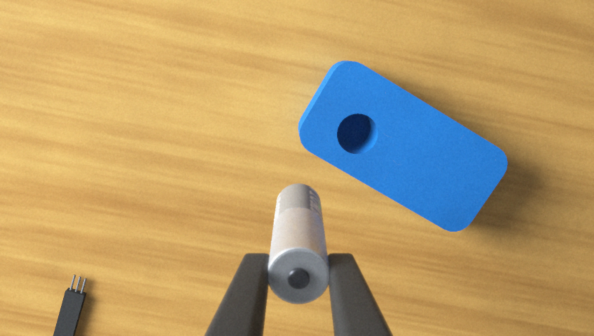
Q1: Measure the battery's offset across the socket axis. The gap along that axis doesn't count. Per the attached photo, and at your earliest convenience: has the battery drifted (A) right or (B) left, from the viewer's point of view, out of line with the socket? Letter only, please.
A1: B
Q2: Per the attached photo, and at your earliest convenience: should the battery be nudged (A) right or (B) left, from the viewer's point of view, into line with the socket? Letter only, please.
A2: A
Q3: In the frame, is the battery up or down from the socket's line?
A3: It's down from the line in the frame.
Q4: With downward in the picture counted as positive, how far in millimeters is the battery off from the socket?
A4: +16 mm
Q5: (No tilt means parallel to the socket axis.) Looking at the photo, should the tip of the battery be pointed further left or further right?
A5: It should be pointed further left.
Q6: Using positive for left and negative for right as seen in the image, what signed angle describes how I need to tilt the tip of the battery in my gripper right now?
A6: 2°
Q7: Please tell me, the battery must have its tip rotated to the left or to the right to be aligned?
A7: To the left.
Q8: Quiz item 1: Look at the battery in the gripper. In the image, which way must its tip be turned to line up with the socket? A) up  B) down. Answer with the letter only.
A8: B
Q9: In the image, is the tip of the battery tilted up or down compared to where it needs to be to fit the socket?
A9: up
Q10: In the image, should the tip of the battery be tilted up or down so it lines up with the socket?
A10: down
